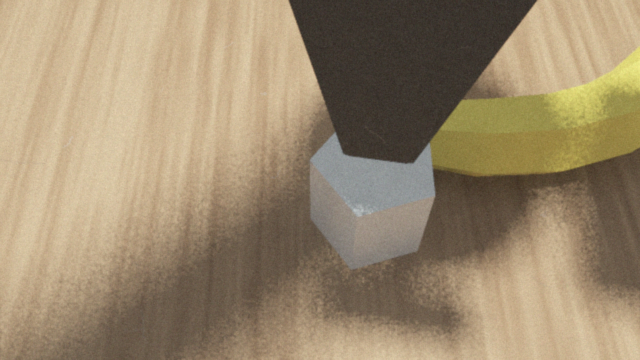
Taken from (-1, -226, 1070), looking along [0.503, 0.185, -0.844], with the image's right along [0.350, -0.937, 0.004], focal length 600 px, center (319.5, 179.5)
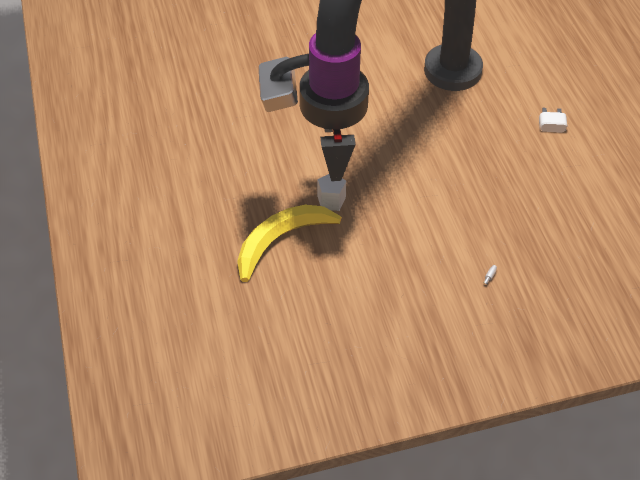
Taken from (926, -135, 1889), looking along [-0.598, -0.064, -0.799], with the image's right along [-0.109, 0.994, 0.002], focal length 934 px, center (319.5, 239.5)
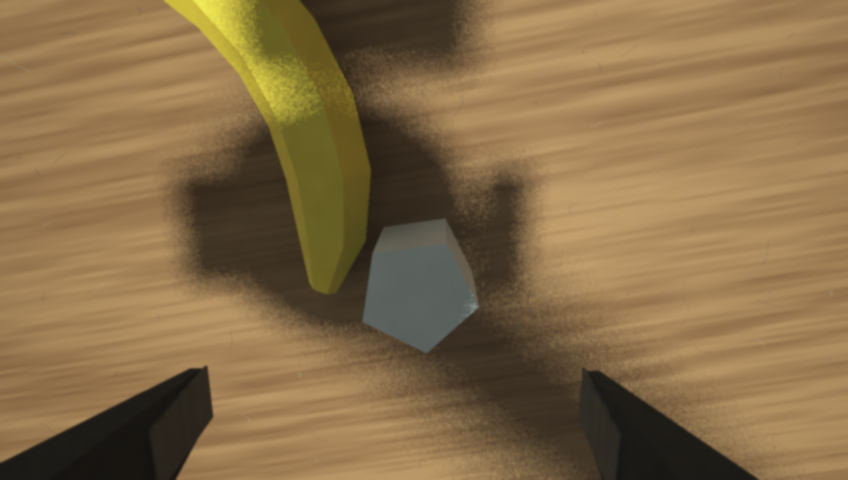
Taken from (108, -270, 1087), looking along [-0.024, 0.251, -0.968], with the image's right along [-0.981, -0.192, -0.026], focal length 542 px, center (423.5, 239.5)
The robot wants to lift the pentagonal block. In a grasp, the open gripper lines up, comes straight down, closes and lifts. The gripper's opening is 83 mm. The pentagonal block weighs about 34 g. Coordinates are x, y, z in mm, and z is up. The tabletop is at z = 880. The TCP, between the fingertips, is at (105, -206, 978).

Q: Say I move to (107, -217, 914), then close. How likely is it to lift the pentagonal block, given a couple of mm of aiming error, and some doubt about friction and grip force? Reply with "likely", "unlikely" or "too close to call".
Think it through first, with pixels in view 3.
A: Open fingertips: (286, 262) and (535, 263)
Their height above the table: 34 mm
Way in: clear.
The fingers overlap it by 3 mm from their tips.
Width at the pads: 32 mm
Once gripped, the pads press on it about 20° from head-on.
Weight: about 34 g
Center of mass: (419, 278), 11 mm horizontally from the middle of where it's gripped
The pads can hold that.
Answer: likely

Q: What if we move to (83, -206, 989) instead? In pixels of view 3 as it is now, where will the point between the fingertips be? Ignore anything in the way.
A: (496, 441)

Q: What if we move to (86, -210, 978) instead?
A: (482, 392)

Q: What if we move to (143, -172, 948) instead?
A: (254, 416)

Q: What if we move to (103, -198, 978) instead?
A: (397, 425)

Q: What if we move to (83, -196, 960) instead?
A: (476, 406)

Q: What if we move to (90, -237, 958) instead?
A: (484, 252)
